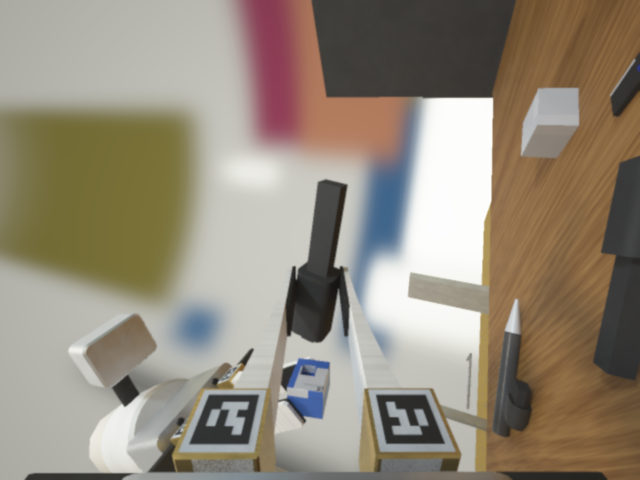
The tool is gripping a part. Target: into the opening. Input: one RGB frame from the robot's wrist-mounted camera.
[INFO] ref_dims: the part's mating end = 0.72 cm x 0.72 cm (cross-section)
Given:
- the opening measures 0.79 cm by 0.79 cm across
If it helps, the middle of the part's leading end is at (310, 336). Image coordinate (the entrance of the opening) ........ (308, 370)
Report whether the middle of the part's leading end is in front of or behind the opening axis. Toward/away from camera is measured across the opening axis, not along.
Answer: Behind
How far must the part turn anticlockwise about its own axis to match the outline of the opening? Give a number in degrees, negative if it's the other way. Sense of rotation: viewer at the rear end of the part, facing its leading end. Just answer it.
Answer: +16
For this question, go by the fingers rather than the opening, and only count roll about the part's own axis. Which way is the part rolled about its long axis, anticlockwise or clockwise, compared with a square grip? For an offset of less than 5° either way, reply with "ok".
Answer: Clockwise
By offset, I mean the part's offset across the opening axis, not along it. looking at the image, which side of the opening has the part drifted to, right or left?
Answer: right
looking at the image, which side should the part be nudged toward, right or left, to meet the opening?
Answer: left
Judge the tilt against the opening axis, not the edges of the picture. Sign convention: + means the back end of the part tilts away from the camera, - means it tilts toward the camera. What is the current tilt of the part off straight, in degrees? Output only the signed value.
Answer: -9
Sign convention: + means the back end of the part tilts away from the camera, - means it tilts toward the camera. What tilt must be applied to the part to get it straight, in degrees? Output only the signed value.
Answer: +9
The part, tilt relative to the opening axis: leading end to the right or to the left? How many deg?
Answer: 7° left
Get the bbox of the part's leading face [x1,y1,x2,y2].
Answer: [301, 330, 319, 343]
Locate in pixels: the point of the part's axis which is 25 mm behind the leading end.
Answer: (315, 298)
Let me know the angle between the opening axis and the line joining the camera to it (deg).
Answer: 51
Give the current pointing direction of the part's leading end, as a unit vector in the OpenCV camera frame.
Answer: [-0.13, 0.91, 0.40]
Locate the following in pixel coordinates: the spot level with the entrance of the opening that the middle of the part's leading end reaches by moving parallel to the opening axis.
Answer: (310, 362)
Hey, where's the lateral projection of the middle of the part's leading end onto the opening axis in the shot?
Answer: (308, 344)
